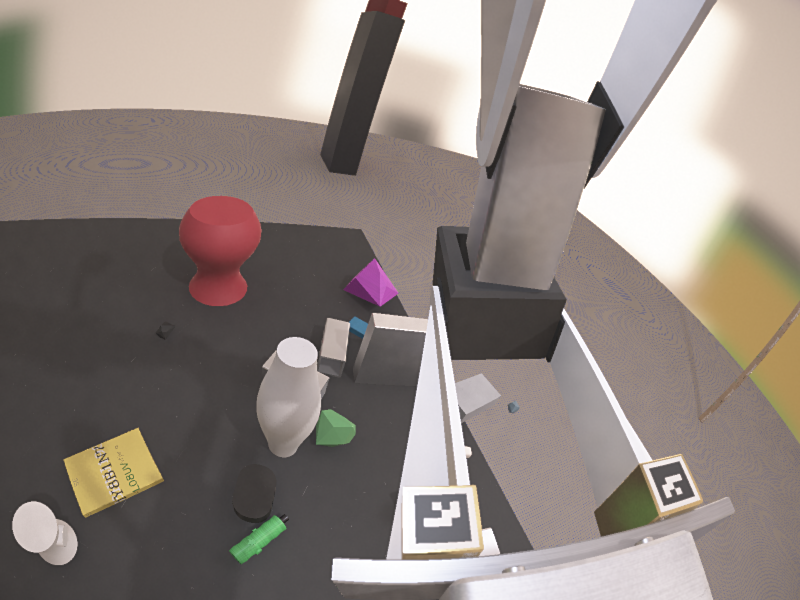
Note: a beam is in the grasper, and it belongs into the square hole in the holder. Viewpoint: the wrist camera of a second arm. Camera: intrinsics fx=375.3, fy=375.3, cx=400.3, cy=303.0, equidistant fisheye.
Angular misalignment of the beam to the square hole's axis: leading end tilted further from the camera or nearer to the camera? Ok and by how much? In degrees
Nearer, 1°

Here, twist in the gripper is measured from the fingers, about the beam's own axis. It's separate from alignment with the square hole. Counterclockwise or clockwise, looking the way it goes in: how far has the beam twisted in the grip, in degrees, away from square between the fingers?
clockwise, 4 degrees

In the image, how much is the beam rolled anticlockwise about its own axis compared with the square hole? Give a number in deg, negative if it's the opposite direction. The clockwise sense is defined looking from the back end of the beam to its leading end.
-4

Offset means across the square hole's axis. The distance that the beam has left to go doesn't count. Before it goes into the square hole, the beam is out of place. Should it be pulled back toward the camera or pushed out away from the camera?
Pushed out

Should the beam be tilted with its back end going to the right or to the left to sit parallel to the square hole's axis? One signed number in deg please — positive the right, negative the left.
-4
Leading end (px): [506, 263]
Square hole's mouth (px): [496, 252]
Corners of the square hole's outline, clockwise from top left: [455, 233], [521, 236], [542, 274], [466, 271]
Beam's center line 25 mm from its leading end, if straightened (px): [517, 204]
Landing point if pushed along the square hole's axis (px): [504, 270]
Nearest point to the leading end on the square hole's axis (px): [497, 245]
